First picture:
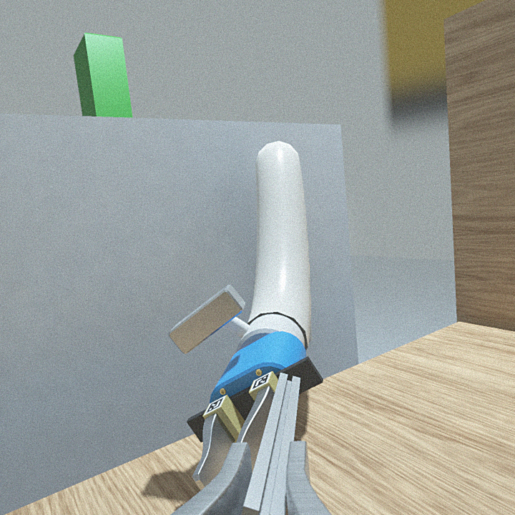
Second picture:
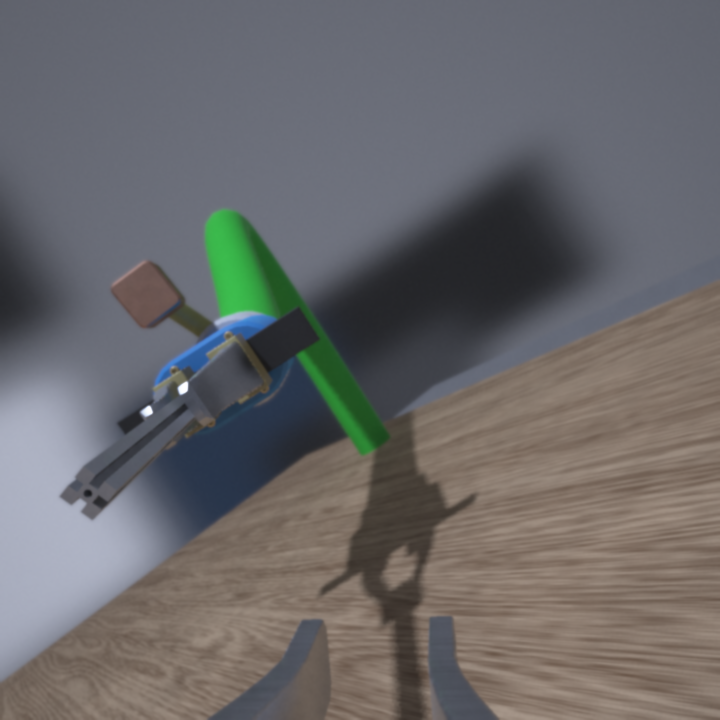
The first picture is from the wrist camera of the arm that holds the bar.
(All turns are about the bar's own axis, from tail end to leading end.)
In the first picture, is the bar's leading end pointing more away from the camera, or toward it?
Away

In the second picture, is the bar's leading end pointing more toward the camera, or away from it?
Toward

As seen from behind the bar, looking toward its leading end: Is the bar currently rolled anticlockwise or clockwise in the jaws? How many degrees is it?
18° clockwise
